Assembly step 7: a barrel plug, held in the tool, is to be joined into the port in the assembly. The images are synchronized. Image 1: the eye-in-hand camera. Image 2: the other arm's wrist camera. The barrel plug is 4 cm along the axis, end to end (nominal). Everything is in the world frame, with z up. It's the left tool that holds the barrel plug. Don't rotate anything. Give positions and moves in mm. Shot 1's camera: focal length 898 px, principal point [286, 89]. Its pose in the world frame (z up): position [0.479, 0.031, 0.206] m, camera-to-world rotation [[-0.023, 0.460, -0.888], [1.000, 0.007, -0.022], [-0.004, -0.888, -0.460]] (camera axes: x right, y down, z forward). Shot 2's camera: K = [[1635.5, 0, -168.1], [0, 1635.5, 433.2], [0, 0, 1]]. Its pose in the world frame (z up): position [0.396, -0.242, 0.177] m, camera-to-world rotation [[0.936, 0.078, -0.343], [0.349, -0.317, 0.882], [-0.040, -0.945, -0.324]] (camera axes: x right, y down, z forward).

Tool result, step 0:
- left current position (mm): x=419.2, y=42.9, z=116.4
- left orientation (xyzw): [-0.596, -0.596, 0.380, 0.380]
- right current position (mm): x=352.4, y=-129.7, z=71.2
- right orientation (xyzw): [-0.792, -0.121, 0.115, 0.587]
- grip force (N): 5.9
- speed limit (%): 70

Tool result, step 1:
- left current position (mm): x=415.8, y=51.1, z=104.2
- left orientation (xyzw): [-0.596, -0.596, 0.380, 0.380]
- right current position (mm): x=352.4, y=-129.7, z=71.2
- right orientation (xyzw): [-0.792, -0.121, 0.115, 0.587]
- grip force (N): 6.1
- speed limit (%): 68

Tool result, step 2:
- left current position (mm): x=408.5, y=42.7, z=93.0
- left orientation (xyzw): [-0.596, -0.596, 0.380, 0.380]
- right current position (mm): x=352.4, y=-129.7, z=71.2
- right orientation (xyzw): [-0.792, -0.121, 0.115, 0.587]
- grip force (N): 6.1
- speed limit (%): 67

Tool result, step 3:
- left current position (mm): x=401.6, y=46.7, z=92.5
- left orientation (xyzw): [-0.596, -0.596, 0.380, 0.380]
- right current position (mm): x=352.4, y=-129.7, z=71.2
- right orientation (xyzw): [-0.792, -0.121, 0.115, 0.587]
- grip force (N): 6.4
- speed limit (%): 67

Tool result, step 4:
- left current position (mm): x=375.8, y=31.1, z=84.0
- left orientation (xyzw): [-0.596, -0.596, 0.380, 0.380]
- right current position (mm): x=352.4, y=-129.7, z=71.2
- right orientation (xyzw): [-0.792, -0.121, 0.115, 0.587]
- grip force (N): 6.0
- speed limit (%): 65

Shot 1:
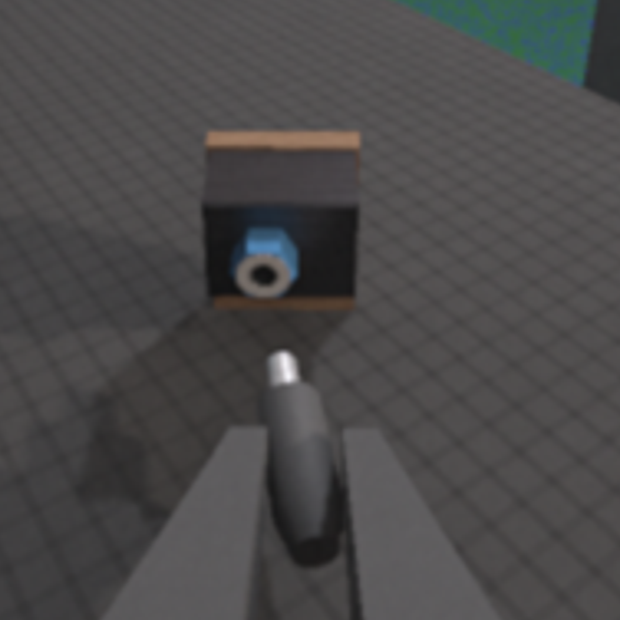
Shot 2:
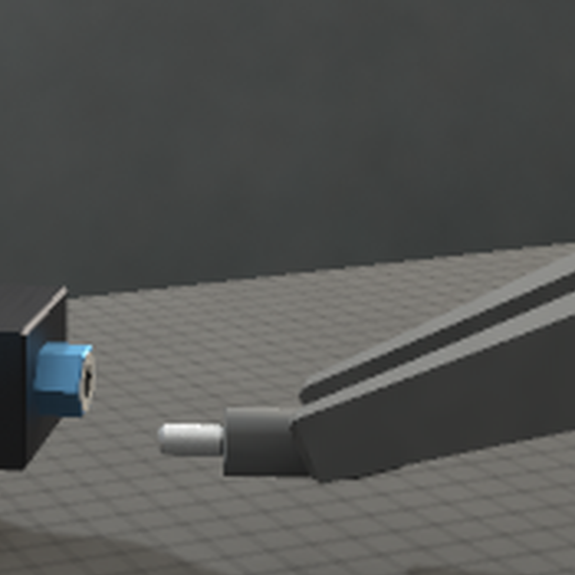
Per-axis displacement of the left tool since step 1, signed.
x=-40.0, y=-20.0, z=-20.2
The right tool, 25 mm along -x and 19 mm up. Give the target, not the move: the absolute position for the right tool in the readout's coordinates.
x=327.4, y=-129.7, z=90.2
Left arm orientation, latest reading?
[-0.596, -0.596, 0.380, 0.380]
